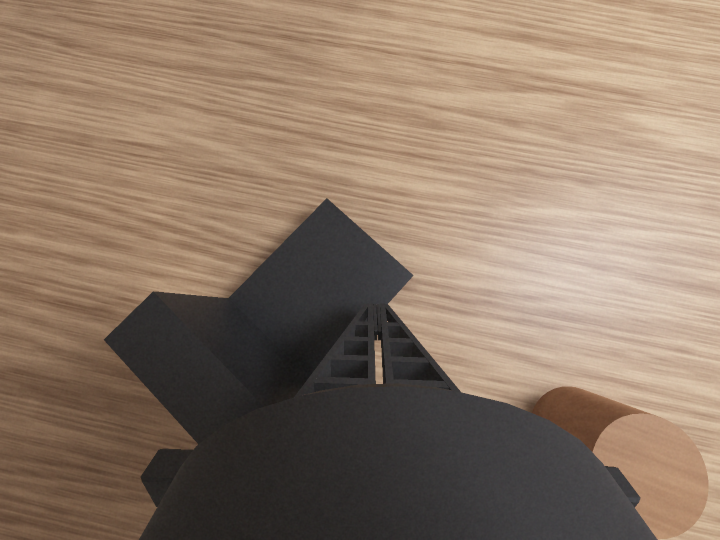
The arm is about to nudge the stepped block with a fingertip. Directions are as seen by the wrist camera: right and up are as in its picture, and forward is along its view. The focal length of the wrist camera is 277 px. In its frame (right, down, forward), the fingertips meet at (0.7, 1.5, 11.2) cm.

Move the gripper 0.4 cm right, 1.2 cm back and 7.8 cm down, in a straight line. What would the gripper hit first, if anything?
Nothing

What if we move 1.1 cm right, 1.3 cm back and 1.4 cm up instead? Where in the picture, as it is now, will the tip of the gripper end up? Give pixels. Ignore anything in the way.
(410, 273)

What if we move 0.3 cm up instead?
(376, 301)

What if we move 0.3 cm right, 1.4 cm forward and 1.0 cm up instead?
(381, 281)

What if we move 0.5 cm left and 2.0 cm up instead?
(364, 259)
